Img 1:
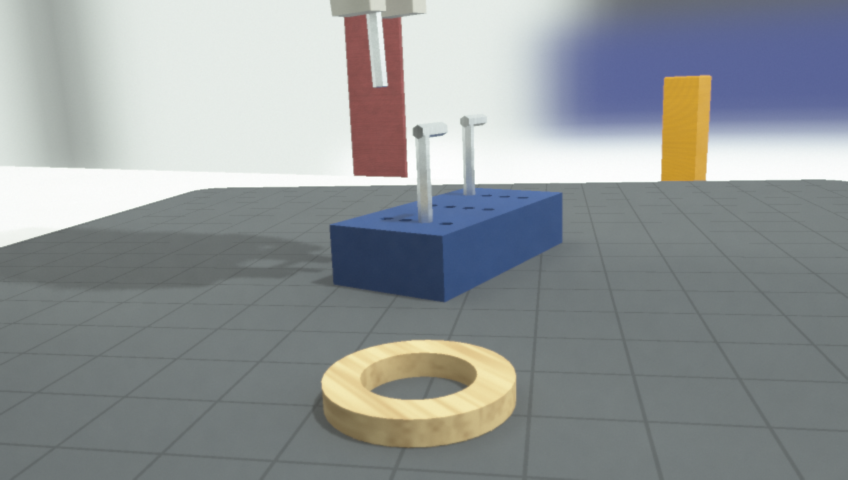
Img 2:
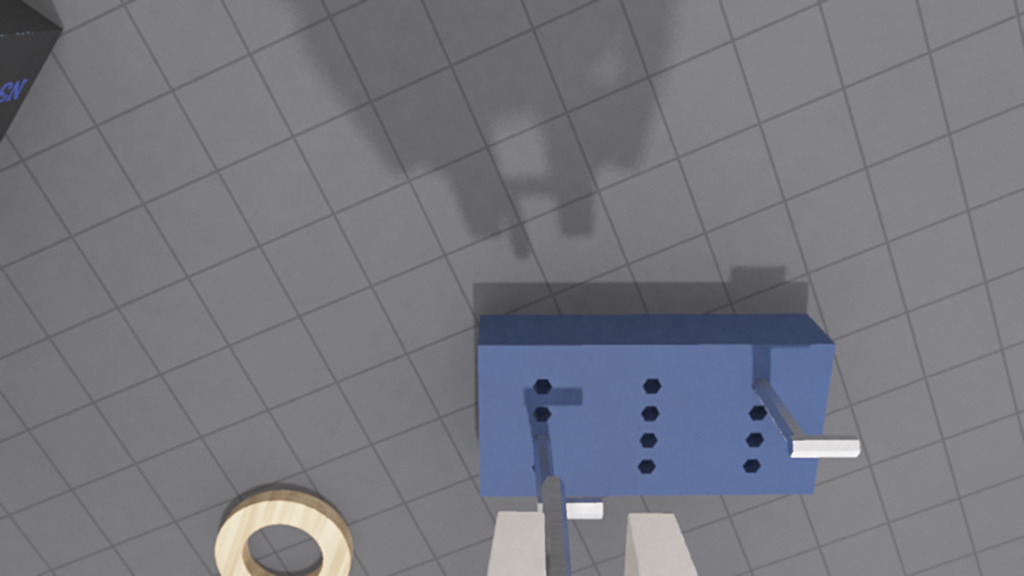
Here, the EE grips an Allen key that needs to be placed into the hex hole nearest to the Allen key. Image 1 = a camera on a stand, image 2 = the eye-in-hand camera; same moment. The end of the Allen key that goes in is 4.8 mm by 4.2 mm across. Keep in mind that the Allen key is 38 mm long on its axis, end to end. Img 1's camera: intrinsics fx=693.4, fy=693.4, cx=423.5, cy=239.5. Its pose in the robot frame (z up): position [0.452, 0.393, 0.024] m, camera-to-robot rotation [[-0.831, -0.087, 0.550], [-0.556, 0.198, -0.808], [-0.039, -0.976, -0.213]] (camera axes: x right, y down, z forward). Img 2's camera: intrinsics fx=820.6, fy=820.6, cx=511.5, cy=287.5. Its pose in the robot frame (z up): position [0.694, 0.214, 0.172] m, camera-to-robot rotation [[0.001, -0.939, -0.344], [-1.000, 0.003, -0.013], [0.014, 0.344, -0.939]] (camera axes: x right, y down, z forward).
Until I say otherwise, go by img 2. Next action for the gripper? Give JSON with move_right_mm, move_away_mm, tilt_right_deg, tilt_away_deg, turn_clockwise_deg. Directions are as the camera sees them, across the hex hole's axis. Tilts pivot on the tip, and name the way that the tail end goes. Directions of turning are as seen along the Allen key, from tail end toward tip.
{"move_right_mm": -0.1, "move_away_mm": -0.1, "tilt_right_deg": 2, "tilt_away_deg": 2, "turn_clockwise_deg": 0}
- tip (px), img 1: [380, 87]
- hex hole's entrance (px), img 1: [386, 218]
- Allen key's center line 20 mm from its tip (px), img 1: [374, 25]
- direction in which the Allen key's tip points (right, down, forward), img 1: [0.08, 0.97, 0.23]
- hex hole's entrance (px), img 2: [542, 386]
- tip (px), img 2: [553, 484]
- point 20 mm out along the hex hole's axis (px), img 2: [546, 425]
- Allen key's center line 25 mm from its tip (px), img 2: [557, 559]
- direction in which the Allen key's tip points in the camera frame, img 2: [0.02, -0.32, 0.95]
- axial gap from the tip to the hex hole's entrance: 44.7 mm
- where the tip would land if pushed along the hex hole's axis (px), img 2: [543, 387]
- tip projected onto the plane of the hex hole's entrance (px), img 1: [387, 218]
